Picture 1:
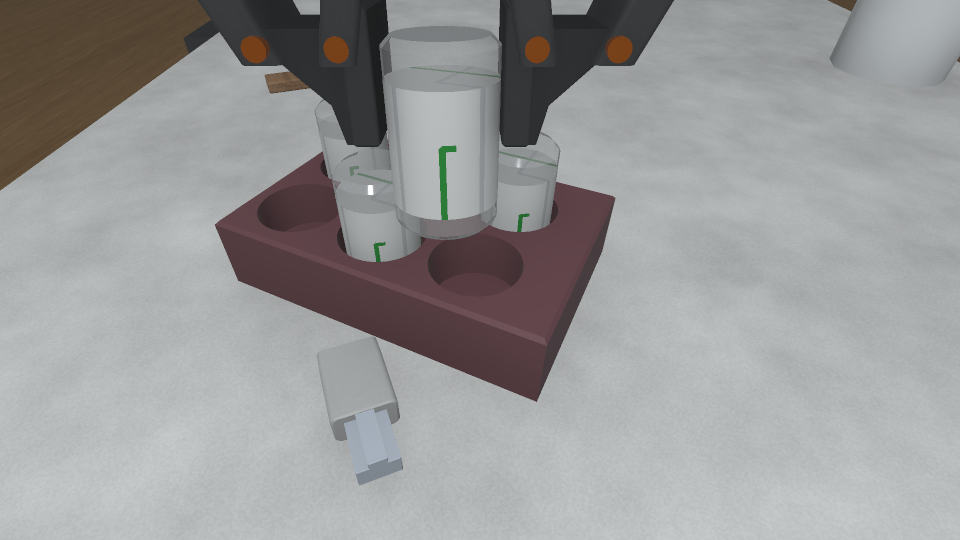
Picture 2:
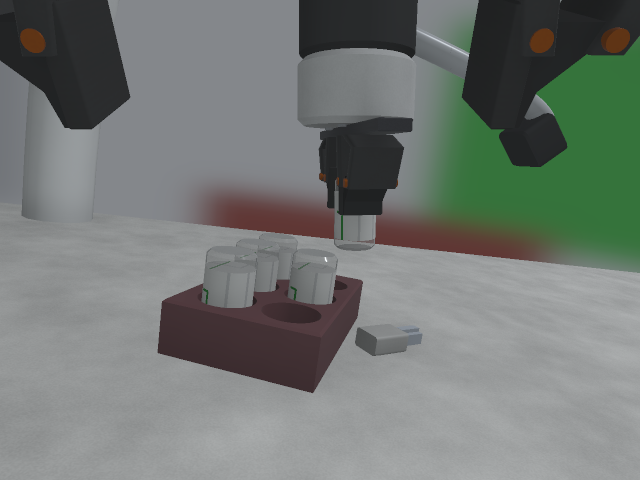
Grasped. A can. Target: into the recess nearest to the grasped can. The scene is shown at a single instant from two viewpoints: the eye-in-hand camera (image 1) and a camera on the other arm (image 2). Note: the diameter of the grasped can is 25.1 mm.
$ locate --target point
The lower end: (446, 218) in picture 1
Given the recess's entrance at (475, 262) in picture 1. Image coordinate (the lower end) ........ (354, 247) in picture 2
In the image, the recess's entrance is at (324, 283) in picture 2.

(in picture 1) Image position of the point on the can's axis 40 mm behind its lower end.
(441, 46)
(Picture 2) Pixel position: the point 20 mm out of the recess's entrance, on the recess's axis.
(328, 252)
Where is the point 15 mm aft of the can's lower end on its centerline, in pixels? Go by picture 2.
(354, 223)
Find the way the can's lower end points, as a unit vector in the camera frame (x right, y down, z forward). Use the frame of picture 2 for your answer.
[-0.01, 0.98, 0.19]
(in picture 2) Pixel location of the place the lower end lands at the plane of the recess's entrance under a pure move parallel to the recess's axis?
(348, 288)
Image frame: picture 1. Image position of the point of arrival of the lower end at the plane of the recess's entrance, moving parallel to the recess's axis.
(448, 293)
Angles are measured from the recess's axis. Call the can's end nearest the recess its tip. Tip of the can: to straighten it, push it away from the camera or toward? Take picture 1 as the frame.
Away
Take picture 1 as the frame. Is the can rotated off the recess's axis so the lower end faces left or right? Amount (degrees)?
Right, 0.7°
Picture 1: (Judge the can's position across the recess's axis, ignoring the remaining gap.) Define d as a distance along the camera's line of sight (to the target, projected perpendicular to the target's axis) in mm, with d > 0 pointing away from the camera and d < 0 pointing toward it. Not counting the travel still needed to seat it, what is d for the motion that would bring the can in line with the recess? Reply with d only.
13.4
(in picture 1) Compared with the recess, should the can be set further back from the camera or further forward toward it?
Further back
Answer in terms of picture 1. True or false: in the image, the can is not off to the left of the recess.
False
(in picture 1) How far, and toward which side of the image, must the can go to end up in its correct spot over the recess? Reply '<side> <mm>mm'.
right 8.0mm
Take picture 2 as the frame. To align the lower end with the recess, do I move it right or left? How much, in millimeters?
Left, 15.1 mm
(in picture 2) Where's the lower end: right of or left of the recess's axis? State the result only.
Right
